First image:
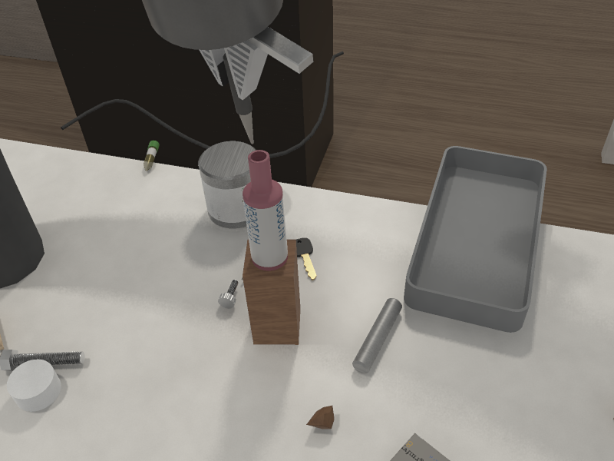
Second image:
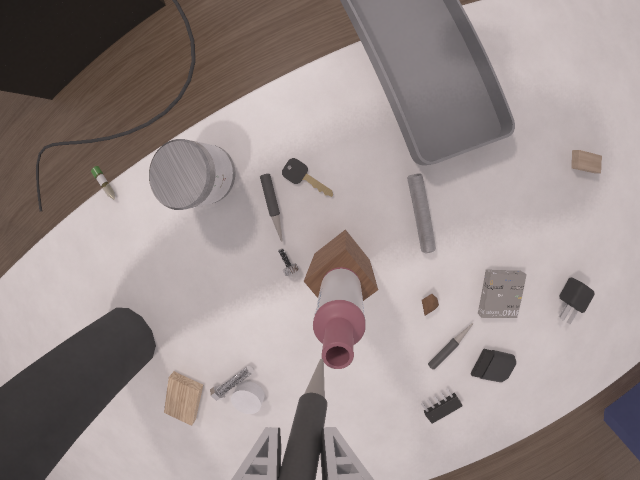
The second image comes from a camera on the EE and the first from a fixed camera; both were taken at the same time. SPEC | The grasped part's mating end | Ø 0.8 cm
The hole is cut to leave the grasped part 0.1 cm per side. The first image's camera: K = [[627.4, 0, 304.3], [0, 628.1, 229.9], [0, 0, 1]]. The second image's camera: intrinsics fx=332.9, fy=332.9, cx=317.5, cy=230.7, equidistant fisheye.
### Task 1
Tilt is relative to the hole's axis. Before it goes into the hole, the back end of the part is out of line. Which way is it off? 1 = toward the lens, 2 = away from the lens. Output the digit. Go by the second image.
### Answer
2

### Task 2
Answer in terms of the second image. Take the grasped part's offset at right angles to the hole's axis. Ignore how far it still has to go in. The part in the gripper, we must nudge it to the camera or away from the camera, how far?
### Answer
Away from the camera, 1 mm.

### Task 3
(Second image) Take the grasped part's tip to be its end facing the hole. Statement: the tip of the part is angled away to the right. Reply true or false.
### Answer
true

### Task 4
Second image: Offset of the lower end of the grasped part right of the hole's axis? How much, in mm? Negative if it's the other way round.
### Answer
-6

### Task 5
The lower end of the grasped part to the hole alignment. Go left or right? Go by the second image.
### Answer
right
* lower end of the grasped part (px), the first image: (252, 143)
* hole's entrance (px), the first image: (258, 156)
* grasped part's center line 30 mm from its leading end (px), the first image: (242, 103)
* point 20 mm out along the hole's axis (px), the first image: (255, 130)
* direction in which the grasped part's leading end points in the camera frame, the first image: [0.13, 0.68, 0.72]
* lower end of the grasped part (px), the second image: (321, 360)
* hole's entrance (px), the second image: (337, 356)
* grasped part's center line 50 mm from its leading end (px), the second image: (301, 458)
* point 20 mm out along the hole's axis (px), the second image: (336, 383)
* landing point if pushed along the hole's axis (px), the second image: (322, 352)
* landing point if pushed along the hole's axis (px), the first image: (253, 151)

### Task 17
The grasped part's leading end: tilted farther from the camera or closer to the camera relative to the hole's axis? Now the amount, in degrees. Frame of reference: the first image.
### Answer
farther, 1°
